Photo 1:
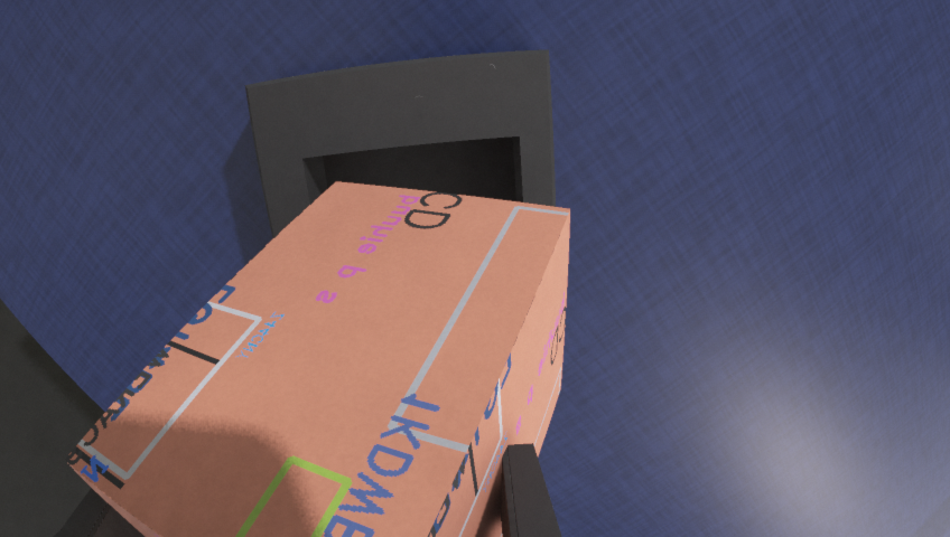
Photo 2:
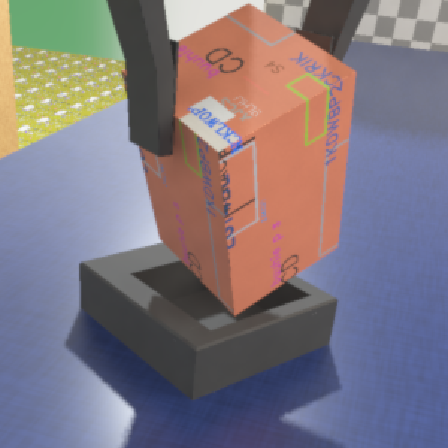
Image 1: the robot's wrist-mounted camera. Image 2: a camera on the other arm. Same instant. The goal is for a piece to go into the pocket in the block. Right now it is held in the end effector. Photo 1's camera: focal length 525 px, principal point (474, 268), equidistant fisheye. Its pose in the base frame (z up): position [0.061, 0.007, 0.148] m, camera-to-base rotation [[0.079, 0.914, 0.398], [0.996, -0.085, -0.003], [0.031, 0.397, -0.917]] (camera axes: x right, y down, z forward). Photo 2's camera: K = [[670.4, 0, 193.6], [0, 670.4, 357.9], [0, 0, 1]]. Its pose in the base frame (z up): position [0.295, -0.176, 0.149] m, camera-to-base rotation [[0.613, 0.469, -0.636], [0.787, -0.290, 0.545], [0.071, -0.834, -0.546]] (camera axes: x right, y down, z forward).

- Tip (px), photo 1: (454, 291)
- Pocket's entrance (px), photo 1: (420, 248)
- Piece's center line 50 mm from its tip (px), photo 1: (345, 472)
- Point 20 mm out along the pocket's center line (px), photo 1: (414, 281)
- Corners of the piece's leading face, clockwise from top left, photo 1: (336, 181), (570, 208), (560, 388), (378, 346)
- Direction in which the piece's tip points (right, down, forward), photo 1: [0.35, -0.59, 0.73]
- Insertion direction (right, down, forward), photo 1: [-0.03, -0.40, 0.92]
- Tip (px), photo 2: (246, 242)
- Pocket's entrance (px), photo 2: (219, 284)
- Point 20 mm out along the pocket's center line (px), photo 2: (224, 239)
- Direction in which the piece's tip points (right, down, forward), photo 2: [0.11, 0.53, 0.84]
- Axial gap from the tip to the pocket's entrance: 18 mm
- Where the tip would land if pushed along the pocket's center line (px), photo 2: (241, 283)
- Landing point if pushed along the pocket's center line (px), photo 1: (455, 260)
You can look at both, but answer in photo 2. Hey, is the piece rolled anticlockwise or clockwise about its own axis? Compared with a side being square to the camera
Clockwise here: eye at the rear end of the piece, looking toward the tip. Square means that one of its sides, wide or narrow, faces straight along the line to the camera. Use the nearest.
Anticlockwise
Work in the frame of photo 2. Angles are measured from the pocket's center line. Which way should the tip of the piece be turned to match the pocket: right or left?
Left
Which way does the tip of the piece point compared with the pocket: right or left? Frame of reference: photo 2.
Right
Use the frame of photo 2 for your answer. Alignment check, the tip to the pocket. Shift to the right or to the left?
Left
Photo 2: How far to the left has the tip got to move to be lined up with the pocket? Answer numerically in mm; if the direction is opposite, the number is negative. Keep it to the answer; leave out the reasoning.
+9
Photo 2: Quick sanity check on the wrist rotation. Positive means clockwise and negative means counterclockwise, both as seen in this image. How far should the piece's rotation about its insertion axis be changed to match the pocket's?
-3°
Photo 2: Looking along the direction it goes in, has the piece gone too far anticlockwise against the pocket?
No
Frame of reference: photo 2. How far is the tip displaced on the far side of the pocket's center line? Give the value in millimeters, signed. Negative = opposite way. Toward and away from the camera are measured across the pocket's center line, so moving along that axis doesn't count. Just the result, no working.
+3
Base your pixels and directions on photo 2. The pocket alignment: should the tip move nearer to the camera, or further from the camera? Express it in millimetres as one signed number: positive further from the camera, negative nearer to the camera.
-3
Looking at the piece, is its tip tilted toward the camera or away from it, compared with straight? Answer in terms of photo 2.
away
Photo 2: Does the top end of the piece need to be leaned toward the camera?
No
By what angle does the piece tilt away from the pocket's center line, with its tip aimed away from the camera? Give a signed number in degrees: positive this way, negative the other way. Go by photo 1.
-18
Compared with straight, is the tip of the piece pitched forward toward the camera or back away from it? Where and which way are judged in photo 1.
The tip is pitched forward toward the camera.
